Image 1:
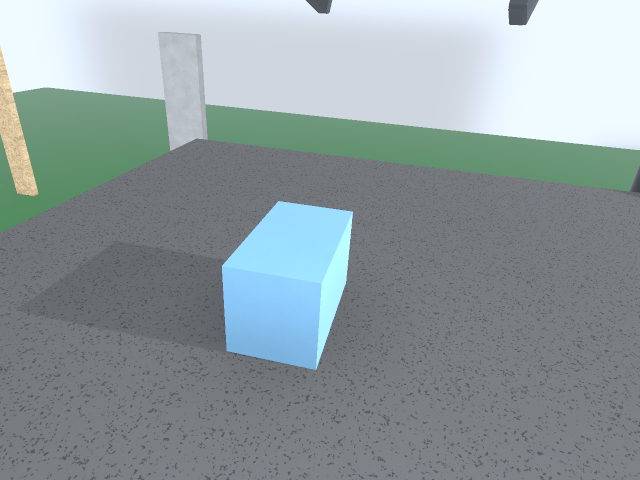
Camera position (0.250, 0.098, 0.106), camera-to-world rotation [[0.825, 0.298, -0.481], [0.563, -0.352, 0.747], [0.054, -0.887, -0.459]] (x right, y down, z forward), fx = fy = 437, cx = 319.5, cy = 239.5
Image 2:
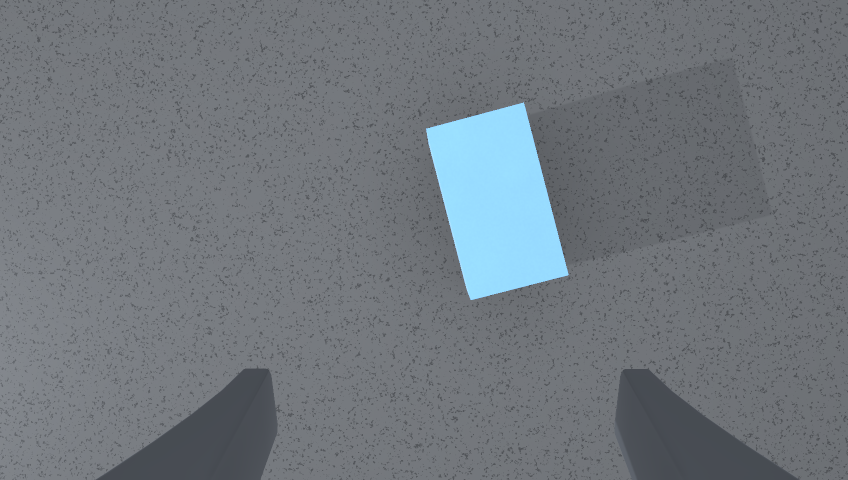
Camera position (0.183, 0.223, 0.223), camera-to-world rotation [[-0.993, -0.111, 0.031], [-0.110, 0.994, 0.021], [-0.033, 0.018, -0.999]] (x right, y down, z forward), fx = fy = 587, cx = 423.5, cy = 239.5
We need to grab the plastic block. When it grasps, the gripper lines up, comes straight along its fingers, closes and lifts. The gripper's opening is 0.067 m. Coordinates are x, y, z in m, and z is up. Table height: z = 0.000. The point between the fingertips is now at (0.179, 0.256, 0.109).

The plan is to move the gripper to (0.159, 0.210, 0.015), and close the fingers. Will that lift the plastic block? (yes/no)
yes
